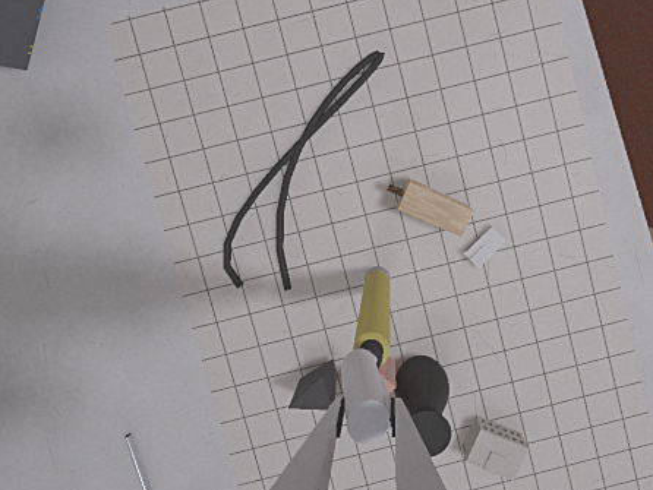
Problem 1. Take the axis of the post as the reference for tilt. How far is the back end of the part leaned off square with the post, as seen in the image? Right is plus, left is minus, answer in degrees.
10°
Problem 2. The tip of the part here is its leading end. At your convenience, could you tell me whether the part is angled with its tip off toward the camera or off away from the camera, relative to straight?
Away
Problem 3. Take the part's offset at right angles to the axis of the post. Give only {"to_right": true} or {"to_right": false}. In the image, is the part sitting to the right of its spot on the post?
{"to_right": false}
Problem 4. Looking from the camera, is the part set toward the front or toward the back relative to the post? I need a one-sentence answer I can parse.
It is set toward the front.
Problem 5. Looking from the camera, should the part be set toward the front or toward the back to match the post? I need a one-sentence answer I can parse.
It should be set toward the back.
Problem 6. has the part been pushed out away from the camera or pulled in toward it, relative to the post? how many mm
pulled in toward the camera, 4 mm
